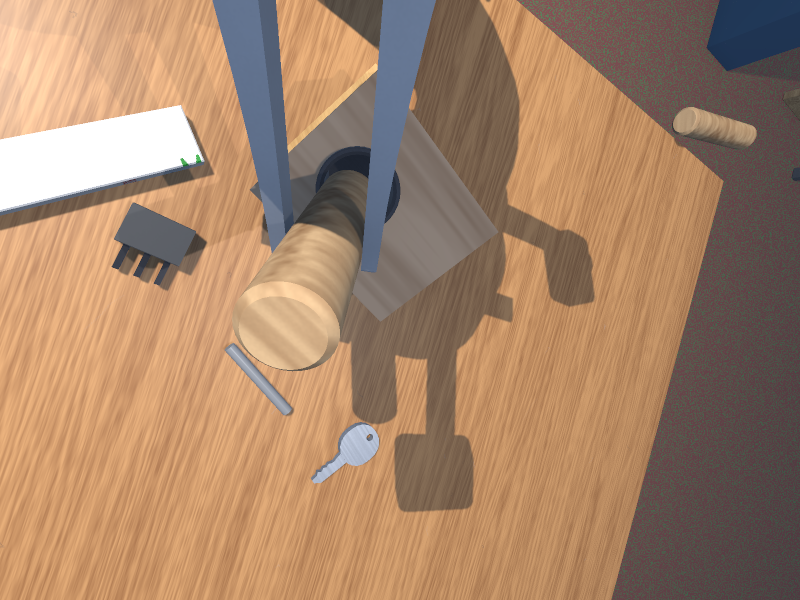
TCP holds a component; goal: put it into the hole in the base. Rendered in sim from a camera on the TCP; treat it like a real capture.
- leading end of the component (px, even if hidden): [349, 196]
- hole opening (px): [358, 191]
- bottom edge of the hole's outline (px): [360, 225]
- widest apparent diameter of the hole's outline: 71 px
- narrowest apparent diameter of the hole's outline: 69 px
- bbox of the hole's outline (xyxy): [323, 155, 393, 225]
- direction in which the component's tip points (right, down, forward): [0.03, -0.50, 0.87]
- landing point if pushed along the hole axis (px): [349, 196]
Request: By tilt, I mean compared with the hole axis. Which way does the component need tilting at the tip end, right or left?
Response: Left
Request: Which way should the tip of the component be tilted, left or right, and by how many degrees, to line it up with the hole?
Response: Left, 7 degrees
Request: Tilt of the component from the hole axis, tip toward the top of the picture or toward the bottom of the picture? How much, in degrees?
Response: up, 3°
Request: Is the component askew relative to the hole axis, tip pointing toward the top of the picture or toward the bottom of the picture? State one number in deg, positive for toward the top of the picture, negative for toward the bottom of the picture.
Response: 3
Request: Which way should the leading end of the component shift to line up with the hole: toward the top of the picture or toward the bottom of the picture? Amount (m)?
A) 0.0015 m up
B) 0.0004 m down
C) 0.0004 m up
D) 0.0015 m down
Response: A
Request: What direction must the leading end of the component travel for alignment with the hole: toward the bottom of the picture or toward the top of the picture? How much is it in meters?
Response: up, 0.0015 m
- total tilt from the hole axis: 8°
